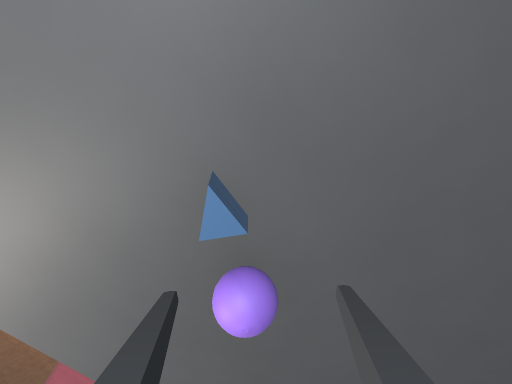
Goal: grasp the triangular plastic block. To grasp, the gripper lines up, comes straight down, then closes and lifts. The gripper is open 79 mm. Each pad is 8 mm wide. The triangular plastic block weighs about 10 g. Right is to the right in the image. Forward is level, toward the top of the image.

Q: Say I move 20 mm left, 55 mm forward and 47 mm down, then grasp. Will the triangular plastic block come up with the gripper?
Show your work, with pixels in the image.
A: Open fingertips: (147, 157) and (289, 153)
Their height above the table: 12 mm
Way in: clear.
Between the pads: nothing. They close 10 mm to the side of it.
Answer: No

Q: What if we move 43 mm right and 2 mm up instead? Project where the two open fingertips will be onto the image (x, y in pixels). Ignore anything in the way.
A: (264, 297) and (424, 291)

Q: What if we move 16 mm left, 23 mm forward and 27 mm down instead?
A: (155, 225) and (299, 220)

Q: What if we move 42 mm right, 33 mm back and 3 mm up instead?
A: (262, 340) and (405, 335)
